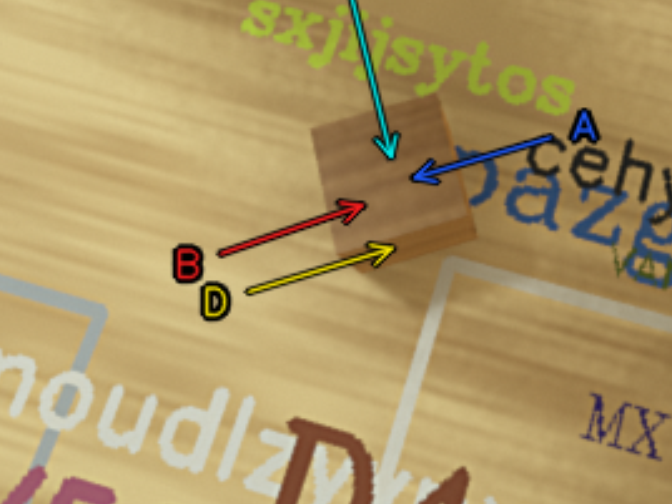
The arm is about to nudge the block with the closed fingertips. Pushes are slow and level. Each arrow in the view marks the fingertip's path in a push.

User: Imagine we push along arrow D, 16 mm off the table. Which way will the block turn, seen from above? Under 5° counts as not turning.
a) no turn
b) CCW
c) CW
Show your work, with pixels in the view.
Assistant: The push goes from (248, 291) to (391, 248).
In the view, it goes mostly right.
The center of mass is at (397, 185).
The push's line passes below the center of mass.
Pushing right, below the center of mass, turns it counterclockwise.
Answer: b
